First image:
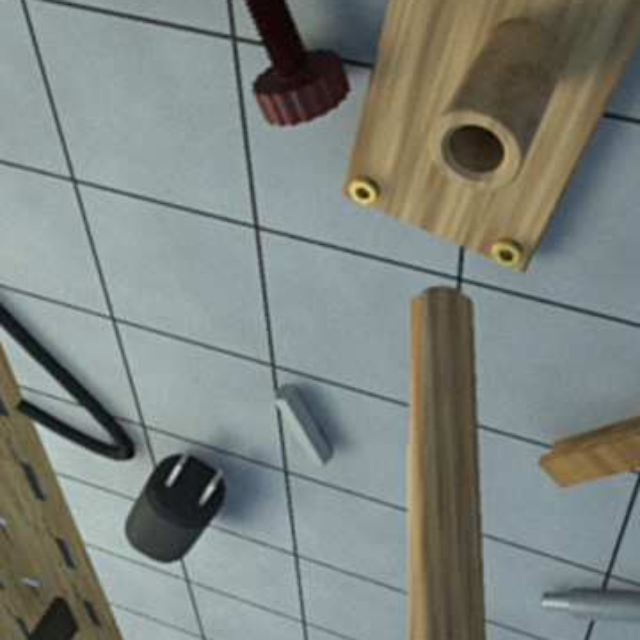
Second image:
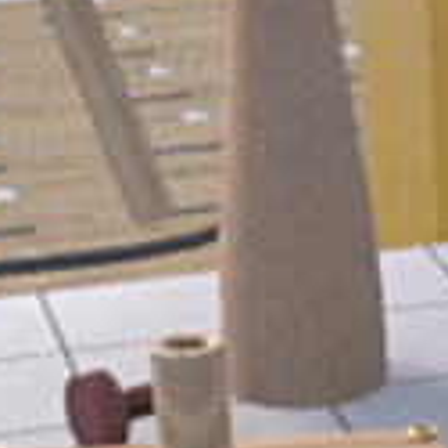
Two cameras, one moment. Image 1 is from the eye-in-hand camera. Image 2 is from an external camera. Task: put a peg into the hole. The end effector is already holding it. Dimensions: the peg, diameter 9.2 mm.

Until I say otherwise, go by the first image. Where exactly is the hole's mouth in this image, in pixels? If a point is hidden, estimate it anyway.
(474, 152)
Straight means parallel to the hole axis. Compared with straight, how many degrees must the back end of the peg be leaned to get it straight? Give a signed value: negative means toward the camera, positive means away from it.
-11°
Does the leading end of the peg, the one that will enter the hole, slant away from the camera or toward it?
toward
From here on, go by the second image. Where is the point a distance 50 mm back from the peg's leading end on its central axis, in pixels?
(72, 12)
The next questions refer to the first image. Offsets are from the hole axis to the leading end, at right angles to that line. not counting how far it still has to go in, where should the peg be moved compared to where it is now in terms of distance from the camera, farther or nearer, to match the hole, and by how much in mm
nearer, 3.7 mm
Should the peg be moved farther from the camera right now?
No
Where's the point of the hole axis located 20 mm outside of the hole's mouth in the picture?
(436, 228)
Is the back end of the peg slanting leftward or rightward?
It slants rightward.
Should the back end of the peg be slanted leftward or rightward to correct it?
It should be slanted leftward.
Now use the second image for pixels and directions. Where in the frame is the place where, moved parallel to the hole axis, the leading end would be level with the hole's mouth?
(166, 350)
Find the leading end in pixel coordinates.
(154, 217)
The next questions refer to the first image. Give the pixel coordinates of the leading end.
(440, 295)
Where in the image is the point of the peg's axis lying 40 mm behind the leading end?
(446, 588)
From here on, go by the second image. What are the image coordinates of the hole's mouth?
(186, 342)
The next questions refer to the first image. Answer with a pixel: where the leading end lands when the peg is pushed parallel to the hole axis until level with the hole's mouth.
(493, 180)
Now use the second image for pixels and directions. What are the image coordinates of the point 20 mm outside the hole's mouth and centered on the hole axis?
(178, 249)
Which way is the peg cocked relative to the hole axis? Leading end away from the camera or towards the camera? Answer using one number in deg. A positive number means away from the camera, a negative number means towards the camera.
+22
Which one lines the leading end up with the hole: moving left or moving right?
right
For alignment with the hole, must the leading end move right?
yes
